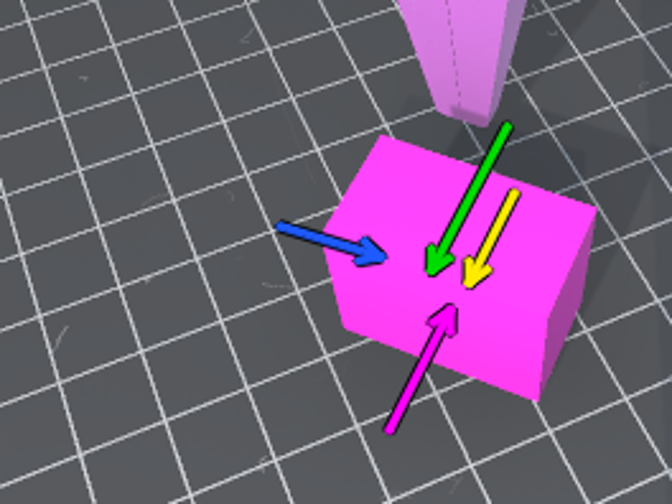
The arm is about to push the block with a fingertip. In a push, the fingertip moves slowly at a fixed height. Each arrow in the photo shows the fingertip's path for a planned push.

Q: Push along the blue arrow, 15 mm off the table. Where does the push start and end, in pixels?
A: From [279, 226] to [380, 257]

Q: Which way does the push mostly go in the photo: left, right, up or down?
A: right

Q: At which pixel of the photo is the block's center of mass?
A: [461, 272]

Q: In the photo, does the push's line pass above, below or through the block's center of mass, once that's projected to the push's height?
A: Through it

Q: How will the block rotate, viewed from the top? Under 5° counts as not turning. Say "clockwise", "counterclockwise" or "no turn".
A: no turn
